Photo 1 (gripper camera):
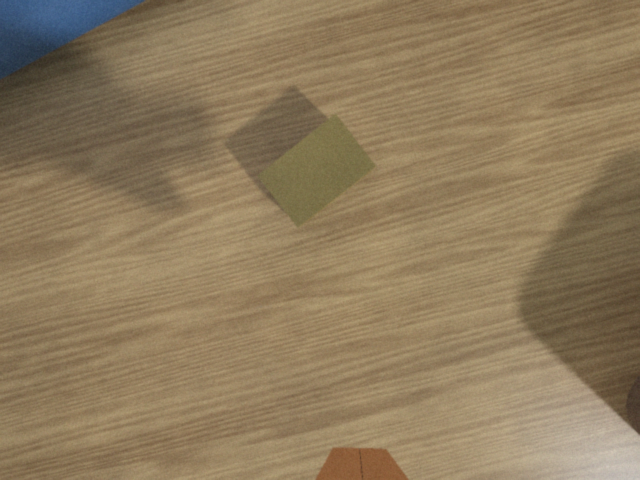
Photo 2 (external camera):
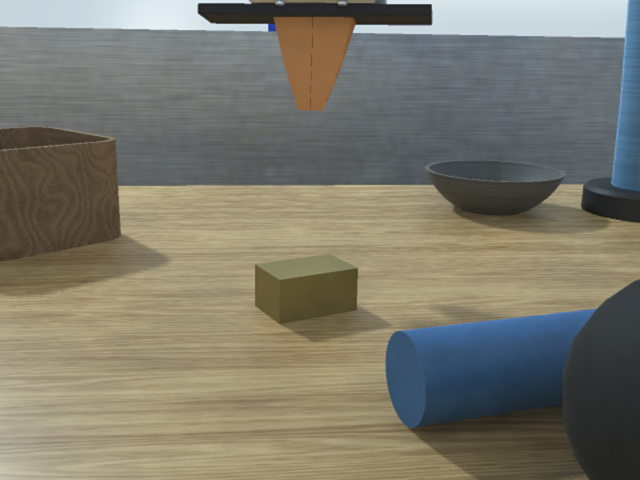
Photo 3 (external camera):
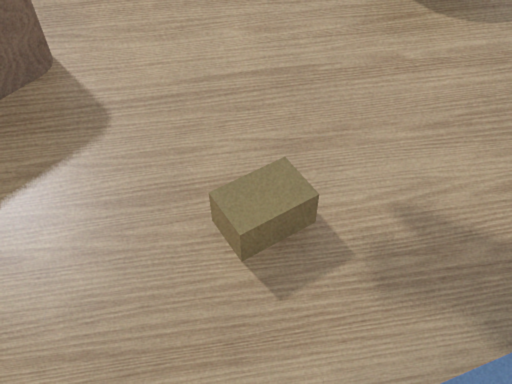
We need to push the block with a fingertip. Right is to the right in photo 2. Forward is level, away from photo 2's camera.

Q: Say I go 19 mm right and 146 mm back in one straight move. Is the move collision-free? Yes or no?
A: Yes
